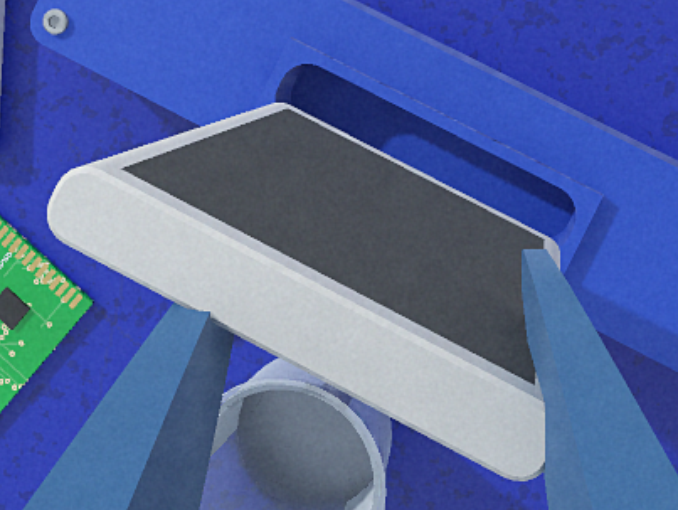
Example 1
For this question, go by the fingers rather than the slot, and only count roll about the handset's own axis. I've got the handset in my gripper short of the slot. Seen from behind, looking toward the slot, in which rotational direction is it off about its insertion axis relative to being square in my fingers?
Clockwise
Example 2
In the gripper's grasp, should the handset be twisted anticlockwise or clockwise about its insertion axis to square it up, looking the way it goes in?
Anticlockwise
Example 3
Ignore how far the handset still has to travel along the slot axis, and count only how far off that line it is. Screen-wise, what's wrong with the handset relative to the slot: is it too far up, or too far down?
It's too far down on the screen.
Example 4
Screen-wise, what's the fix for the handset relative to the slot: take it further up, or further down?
Take it further up on the screen.
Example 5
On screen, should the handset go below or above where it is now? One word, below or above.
above
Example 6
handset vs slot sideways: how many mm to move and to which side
1 mm, right
